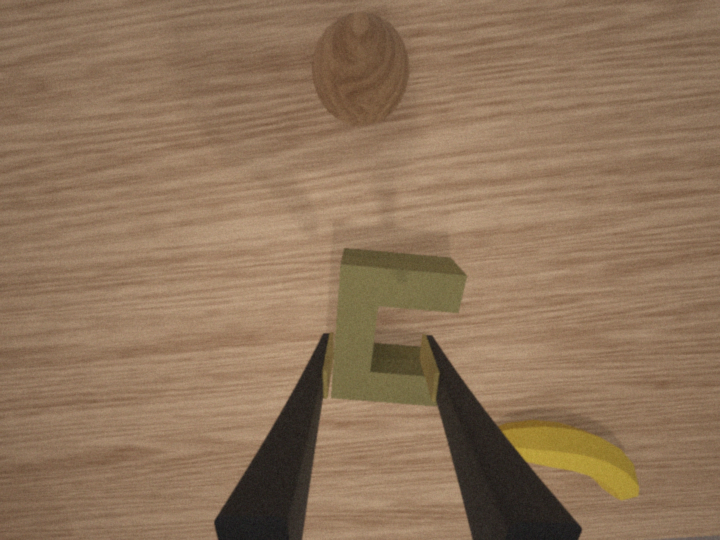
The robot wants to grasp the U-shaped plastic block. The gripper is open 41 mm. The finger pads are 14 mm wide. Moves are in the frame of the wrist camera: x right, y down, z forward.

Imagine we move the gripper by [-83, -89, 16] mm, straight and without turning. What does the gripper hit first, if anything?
Nothing
